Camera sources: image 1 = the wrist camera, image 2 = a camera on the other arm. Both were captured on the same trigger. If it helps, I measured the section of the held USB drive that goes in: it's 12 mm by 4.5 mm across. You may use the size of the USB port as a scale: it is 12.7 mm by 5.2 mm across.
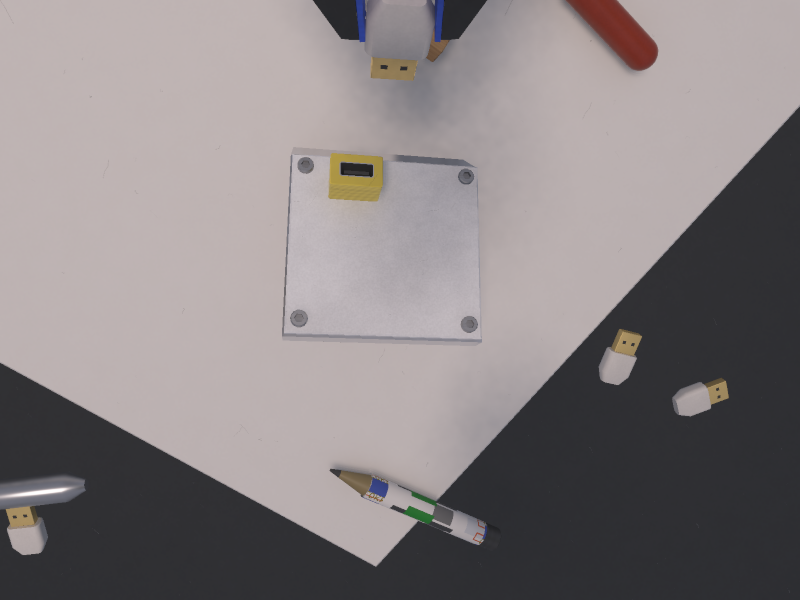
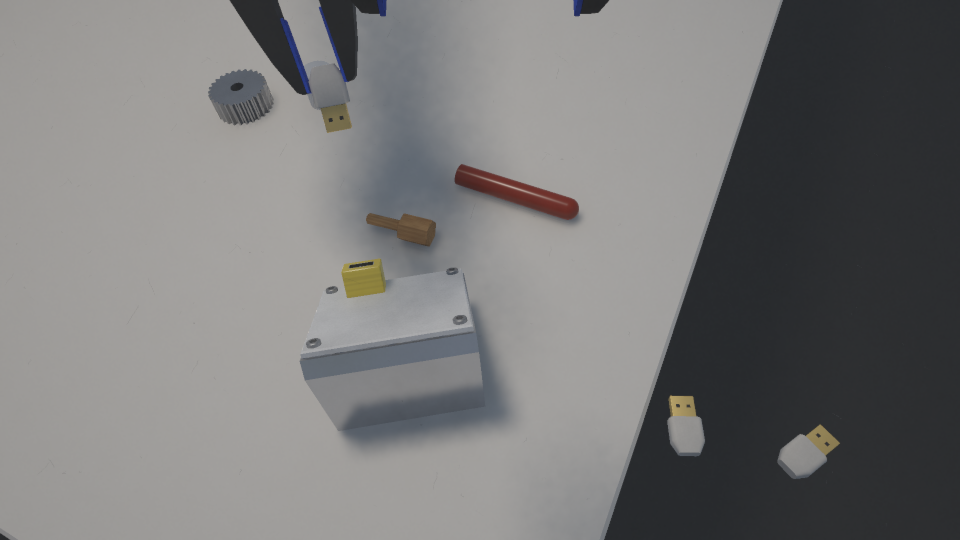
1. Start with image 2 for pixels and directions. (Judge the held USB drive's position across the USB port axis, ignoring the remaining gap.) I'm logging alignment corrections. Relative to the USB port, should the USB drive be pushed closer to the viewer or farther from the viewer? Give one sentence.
It should be pushed farther from the viewer.

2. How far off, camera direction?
4.4 mm too close to the camera.

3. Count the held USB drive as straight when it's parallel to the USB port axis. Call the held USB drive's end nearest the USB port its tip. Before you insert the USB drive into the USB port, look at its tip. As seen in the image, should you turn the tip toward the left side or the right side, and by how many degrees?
The left side, 3 degrees

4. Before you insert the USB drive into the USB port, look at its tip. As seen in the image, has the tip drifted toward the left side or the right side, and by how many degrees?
The right side, 3 degrees

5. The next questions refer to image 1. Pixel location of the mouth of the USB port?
[356, 169]

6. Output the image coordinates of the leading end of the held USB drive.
[392, 72]

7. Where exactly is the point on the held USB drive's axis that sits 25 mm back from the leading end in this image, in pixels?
[401, 11]

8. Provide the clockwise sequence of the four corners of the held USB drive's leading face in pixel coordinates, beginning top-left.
[370, 64], [413, 66], [413, 81], [370, 78]

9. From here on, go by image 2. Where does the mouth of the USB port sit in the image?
[361, 264]

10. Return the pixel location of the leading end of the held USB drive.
[339, 130]

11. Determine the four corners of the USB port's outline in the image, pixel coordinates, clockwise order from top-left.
[350, 265], [373, 261], [372, 264], [349, 268]

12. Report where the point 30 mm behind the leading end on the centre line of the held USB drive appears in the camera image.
[323, 66]

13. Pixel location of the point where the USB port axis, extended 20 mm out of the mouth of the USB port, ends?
[353, 229]

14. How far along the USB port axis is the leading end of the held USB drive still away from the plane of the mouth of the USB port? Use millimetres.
71.5 mm

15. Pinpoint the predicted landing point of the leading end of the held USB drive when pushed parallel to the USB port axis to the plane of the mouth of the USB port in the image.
[368, 266]

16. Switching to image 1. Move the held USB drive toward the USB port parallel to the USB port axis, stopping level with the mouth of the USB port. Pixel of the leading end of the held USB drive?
[366, 179]
